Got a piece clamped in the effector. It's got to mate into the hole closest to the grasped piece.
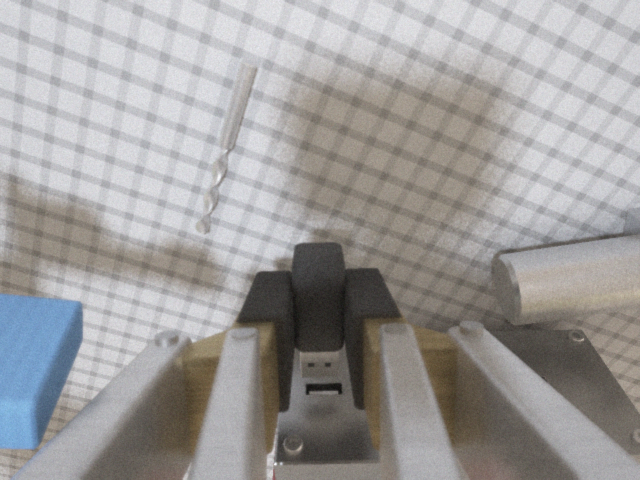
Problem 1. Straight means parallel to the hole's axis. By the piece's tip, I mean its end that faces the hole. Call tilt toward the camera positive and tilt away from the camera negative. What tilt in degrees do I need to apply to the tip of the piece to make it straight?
-2°
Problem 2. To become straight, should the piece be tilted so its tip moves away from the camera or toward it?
It should be tilted so its tip moves away from the camera.
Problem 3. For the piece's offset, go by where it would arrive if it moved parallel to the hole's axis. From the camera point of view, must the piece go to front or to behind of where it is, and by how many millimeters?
To behind, 1.4 mm
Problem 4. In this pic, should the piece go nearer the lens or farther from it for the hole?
Farther
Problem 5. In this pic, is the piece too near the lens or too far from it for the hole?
Too near
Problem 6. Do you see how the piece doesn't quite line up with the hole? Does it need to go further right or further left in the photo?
It needs to go further right.
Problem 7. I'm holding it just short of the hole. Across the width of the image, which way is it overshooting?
To the left.
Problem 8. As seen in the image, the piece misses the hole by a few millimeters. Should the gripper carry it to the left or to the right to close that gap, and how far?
To the right, 1.3 mm
